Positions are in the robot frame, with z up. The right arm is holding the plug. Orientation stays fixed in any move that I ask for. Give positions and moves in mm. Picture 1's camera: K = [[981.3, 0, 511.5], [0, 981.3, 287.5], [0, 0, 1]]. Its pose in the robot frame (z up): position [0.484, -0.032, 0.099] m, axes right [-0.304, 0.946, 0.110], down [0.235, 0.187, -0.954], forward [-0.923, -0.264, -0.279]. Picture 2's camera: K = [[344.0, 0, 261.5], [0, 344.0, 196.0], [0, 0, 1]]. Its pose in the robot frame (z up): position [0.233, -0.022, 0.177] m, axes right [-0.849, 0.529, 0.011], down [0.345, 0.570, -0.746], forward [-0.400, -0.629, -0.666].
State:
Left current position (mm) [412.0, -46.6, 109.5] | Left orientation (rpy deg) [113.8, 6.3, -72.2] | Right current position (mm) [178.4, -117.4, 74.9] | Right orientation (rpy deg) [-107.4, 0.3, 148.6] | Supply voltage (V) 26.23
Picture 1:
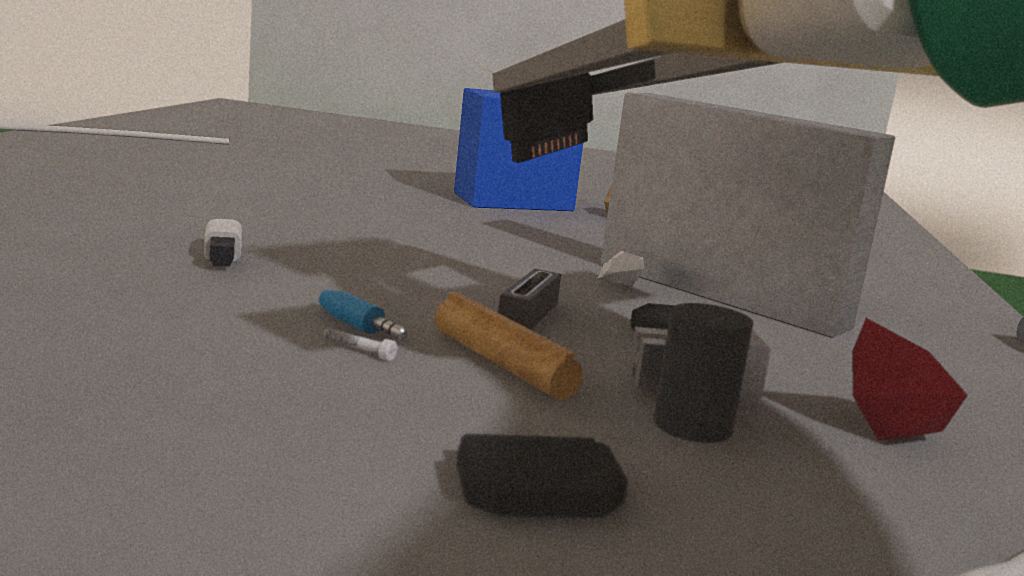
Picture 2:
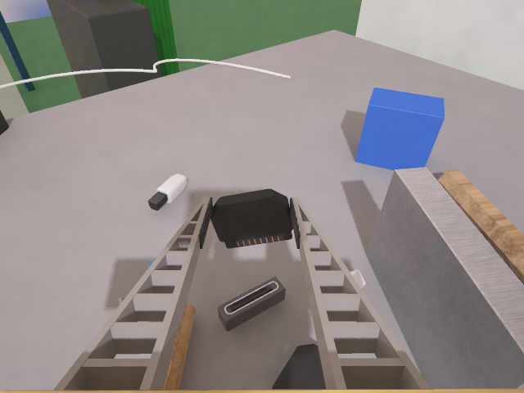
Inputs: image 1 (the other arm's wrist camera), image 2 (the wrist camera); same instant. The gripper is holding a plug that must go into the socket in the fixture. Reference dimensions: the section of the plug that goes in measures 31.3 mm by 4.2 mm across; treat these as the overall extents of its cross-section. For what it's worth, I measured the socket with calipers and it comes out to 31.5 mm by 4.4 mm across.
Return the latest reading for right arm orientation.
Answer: [-107.4, 0.3, 148.6]
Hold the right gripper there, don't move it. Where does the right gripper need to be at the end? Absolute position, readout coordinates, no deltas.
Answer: [178.4, -117.4, 74.9]
